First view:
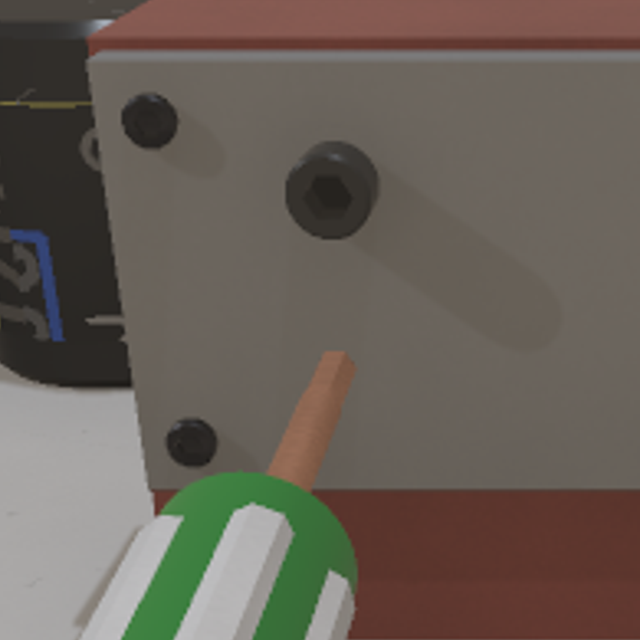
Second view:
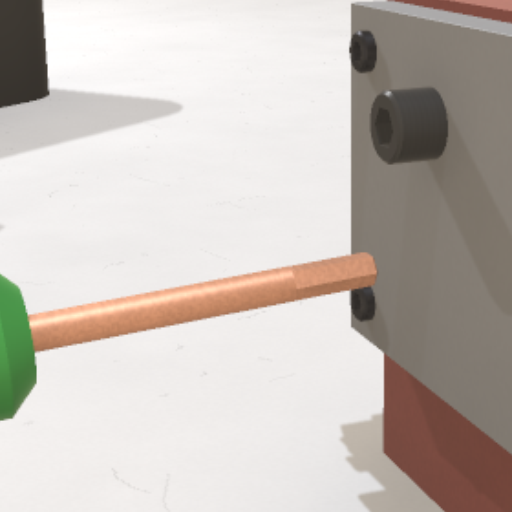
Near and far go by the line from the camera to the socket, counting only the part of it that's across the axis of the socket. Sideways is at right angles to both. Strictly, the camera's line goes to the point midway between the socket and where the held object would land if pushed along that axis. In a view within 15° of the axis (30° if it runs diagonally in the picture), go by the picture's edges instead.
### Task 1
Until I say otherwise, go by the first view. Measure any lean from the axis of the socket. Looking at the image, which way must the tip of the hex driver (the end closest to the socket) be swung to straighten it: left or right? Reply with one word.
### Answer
right
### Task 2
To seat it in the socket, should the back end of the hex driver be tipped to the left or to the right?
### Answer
left
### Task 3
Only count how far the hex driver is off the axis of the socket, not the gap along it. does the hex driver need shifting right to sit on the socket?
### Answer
no
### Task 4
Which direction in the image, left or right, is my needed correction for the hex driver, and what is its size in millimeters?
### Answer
Left, 8.9 mm
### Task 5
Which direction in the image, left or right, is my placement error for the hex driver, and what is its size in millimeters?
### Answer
Right, 8.9 mm
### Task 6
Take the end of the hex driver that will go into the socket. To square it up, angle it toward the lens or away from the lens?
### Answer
Away from the lens
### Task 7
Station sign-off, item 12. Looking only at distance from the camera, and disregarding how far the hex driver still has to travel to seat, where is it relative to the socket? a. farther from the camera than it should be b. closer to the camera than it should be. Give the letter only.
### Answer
a
